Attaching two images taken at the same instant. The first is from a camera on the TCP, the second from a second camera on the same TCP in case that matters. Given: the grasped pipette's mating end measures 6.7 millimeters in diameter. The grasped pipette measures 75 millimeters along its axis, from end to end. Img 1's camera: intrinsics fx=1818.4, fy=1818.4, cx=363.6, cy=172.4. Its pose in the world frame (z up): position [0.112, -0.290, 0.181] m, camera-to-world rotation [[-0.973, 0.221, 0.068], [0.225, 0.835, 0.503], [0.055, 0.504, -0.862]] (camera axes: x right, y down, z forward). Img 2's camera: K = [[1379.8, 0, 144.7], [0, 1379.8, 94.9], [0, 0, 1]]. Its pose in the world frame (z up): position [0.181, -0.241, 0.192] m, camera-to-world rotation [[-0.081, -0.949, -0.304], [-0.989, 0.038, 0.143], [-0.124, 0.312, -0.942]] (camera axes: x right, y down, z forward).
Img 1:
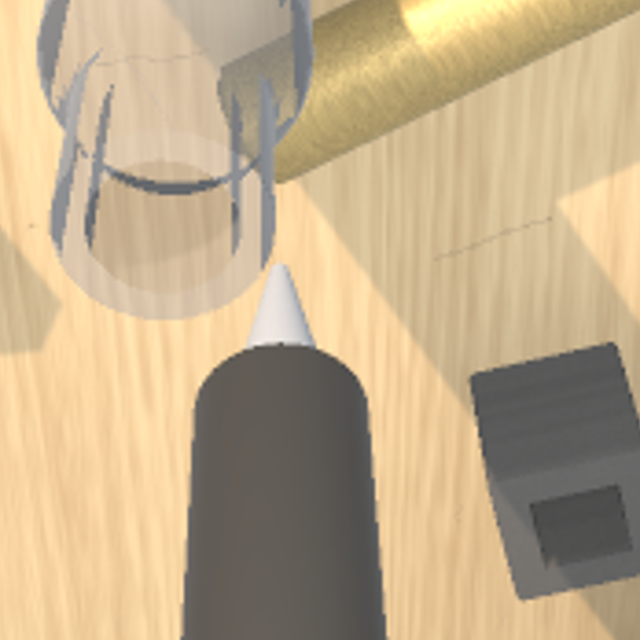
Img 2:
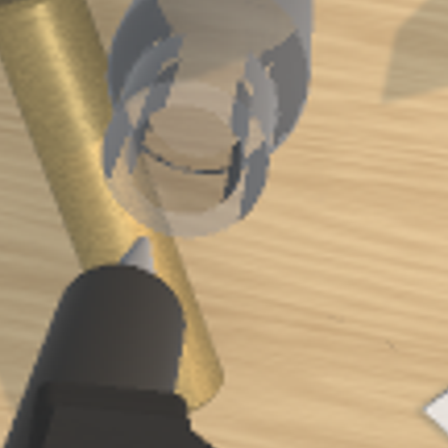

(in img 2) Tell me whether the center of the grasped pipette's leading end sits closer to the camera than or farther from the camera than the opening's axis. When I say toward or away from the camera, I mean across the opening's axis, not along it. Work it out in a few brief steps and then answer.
Img 2: tip at [143, 242], opening at [184, 160]
Img 1: tip at [279, 271], opening at [162, 228]
Let g be the gap along the axis, d the offset away from img 2's camera, and s the offset to the right in img 2
s ≈ -1.6 mm
In img 2 it looks 8.5 mm out along the axis: 0.37 g + 0.93 d + 0.02 s = 8.5
In img 1 it looks 2.4 mm out along the axis: 0.53 g - 0.01 d - 0.85 s = 2.4
Solving: g = 2.1 mm, d = 8.3 mm
=> farther
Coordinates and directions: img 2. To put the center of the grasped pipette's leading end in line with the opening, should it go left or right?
right
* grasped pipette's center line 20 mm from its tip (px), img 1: [281, 451]
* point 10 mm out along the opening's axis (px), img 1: [156, 309]
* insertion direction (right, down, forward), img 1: [-0.05, -0.50, 0.86]
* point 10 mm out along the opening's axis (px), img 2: [173, 201]
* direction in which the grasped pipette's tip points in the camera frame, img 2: [0.11, -0.31, 0.95]
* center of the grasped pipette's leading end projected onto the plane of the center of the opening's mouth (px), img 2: [146, 233]
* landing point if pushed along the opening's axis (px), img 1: [279, 254]
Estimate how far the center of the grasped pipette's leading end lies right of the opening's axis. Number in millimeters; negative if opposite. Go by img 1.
8.2
